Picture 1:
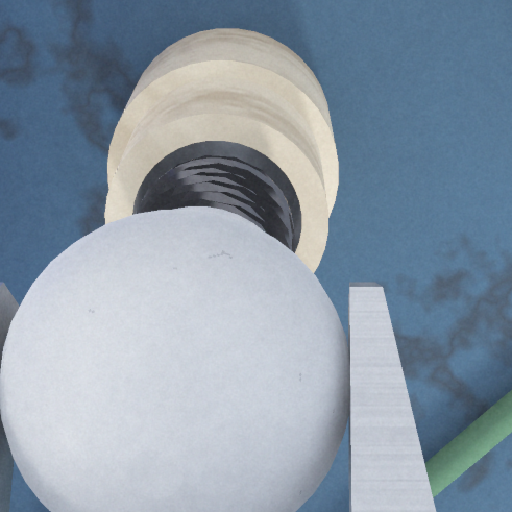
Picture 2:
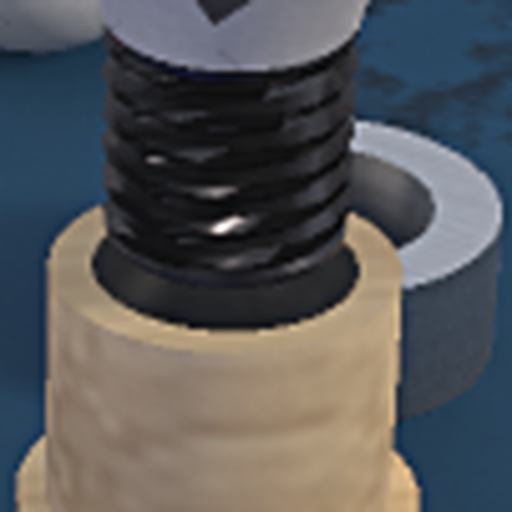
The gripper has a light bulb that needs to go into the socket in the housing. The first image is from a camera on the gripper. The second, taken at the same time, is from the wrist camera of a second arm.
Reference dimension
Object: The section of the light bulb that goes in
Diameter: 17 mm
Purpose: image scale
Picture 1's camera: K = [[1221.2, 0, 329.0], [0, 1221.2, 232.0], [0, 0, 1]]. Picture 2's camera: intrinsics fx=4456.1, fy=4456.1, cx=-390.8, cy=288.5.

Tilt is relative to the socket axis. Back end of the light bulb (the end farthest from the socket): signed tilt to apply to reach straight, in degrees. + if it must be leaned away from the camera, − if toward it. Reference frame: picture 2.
3°
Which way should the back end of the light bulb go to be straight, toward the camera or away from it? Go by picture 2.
Away from the camera, by 3°.
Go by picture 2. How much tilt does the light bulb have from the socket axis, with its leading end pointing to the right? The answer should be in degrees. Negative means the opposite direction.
0
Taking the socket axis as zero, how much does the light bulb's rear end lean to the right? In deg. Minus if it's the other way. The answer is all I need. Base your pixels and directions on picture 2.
0
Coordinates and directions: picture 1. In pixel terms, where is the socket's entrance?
[217, 222]
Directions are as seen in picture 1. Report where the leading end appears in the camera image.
[216, 229]
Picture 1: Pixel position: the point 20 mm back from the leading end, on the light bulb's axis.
[197, 306]
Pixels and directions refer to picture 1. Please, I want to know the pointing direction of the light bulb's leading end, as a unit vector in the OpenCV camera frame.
[0.00, -0.35, 0.94]
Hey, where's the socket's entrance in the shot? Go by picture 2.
[225, 266]
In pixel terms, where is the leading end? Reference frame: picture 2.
[225, 229]
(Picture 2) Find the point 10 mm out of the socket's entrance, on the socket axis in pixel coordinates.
[229, 135]
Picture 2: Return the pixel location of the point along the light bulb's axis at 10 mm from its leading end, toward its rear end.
[229, 101]
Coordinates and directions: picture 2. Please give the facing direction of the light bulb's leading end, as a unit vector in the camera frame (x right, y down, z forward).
[0.05, 0.85, 0.53]
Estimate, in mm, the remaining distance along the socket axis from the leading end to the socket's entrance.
2.8 mm
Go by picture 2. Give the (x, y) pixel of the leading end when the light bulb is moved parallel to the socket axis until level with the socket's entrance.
[223, 265]
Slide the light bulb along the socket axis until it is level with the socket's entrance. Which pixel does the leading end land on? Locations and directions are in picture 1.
[217, 221]
